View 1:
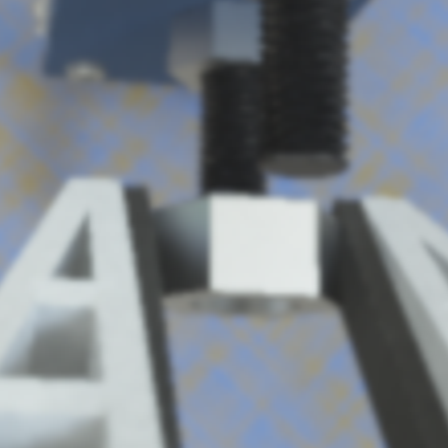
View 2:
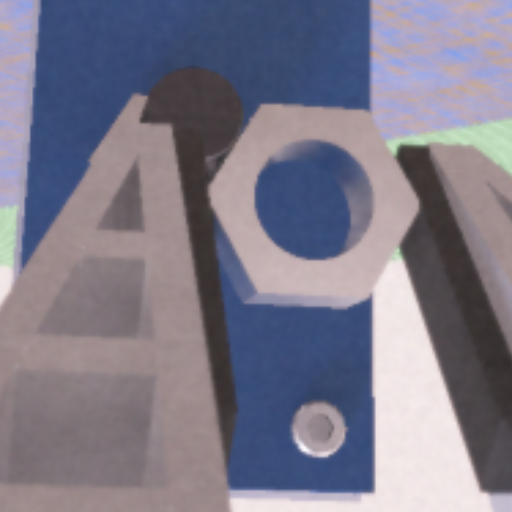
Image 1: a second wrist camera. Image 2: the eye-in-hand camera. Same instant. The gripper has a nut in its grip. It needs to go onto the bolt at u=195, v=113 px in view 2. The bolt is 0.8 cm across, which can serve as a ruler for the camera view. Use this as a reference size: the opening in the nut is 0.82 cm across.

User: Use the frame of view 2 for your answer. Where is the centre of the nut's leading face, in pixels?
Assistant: [294, 216]
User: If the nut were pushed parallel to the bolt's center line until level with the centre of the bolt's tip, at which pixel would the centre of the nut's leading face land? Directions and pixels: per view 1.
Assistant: [246, 138]
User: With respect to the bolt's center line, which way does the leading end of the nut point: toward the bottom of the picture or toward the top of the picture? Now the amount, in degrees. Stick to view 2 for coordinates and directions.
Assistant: up, 2 degrees
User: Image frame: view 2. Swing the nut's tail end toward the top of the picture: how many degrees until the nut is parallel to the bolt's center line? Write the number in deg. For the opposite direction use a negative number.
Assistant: 2
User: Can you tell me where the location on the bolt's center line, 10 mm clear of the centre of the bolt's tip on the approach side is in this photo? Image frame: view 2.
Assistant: [213, 74]
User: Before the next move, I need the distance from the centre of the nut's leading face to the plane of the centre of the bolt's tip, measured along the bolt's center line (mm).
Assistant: 5.9 mm
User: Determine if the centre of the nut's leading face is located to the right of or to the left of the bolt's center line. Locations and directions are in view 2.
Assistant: right
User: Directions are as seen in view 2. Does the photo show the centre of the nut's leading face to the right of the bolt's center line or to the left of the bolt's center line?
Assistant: right
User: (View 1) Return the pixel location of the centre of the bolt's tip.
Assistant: [303, 169]
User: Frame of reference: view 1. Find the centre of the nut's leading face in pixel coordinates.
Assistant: [245, 214]
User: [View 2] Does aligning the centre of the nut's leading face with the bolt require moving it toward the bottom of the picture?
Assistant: no
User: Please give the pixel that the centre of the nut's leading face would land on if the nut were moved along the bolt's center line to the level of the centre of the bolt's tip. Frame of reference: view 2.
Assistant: [279, 231]
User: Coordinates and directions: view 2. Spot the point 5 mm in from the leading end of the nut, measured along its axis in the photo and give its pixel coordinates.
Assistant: [308, 203]
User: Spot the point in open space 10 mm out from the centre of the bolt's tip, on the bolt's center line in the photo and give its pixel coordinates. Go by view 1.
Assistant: [303, 289]
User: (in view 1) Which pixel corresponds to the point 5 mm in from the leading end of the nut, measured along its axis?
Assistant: [244, 281]
